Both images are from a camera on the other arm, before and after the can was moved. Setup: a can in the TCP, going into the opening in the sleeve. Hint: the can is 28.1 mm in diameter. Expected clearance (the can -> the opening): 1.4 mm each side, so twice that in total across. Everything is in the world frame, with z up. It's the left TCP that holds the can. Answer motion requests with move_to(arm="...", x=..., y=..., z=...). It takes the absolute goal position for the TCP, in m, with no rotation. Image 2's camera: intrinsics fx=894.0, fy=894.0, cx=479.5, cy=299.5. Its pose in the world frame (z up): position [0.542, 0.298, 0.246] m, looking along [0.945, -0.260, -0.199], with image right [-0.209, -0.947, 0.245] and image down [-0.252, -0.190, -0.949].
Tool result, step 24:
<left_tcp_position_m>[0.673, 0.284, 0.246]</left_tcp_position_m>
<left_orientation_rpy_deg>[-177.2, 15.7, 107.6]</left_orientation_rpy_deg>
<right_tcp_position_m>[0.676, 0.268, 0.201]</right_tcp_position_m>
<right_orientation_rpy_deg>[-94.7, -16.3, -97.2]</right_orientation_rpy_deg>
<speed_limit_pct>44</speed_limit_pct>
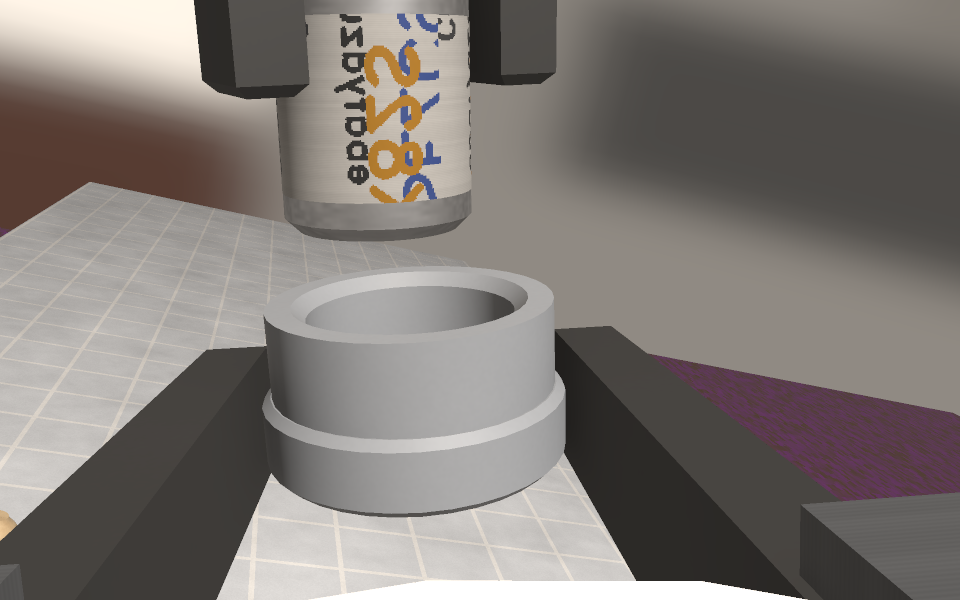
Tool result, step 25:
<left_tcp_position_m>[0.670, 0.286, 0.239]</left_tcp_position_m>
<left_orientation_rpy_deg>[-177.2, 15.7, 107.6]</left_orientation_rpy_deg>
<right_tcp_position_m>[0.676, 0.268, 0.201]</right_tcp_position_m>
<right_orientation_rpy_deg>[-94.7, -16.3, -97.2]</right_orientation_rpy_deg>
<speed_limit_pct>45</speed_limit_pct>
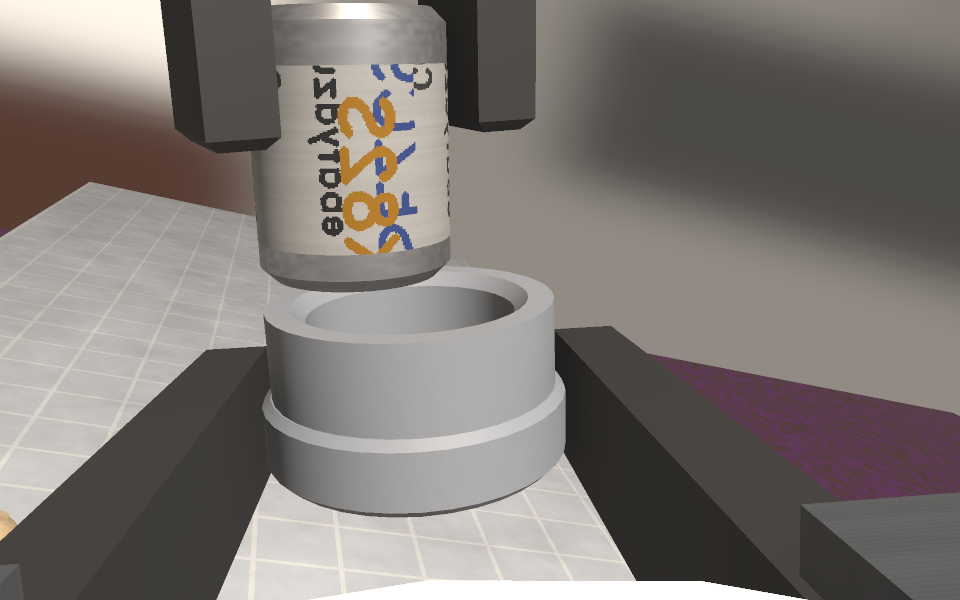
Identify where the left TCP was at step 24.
[0.673, 0.284, 0.246]
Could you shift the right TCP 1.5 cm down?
move_to(arm="right", x=0.676, y=0.268, z=0.186)
